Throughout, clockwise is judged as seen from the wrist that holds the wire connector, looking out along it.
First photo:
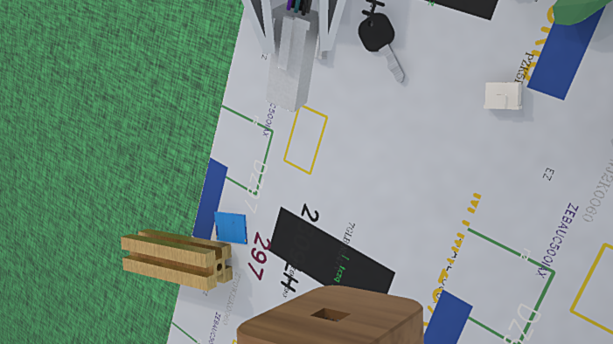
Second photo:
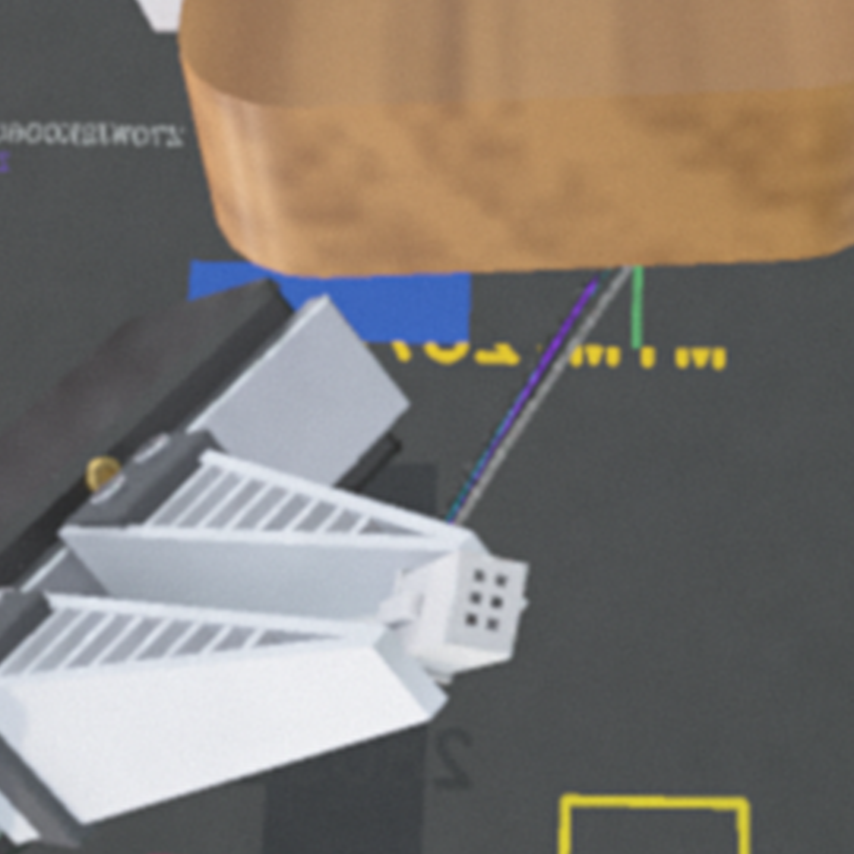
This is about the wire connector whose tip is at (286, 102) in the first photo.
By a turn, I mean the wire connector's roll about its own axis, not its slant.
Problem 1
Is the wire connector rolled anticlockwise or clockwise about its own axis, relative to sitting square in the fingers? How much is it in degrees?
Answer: Clockwise, 31.6 degrees
